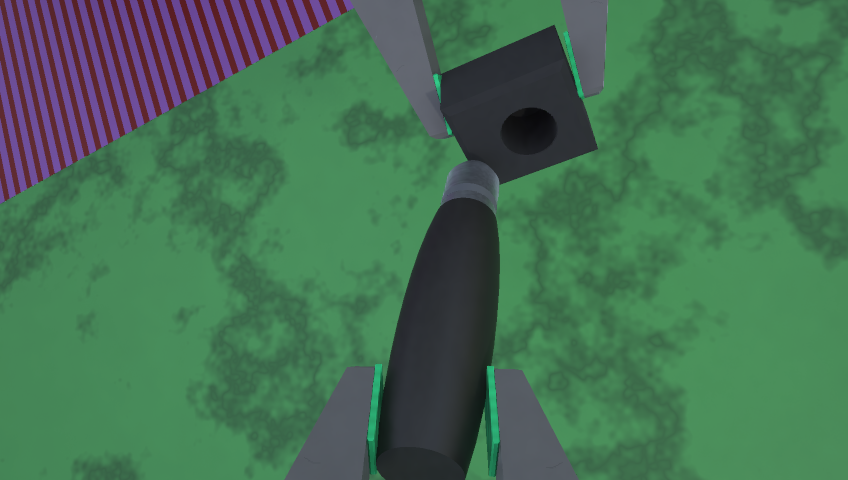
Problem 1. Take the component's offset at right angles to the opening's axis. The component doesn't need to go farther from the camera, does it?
No, it doesn't.

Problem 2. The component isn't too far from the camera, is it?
Yes, it is.

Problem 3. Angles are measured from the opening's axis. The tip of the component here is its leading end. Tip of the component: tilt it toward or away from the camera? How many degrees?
Toward, 2.6°

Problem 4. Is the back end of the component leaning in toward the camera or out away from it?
toward

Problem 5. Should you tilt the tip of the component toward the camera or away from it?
toward

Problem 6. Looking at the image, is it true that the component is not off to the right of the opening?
Yes

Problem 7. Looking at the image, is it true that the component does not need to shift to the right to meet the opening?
No

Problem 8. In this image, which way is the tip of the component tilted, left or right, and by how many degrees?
Right, 7.7 degrees

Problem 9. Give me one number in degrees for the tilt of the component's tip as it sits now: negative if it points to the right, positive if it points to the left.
-7.7°
